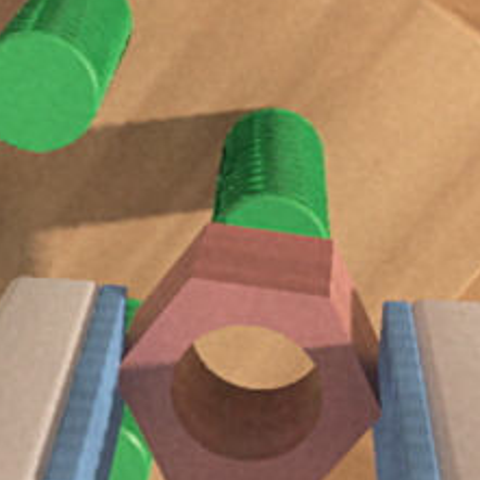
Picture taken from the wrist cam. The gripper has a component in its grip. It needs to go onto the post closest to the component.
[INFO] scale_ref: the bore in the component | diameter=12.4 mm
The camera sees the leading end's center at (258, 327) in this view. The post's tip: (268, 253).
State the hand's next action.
Tilt the component's rear end 4° to the right, pivoting on its leading end. Move the component 0.6 mm to the right and 3.6 mm toward the viewer. Then guide it straight on.
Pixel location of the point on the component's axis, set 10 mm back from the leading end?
(246, 392)
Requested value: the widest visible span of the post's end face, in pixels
122
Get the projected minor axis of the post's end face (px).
111
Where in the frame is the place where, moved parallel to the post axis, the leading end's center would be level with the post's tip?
(260, 287)
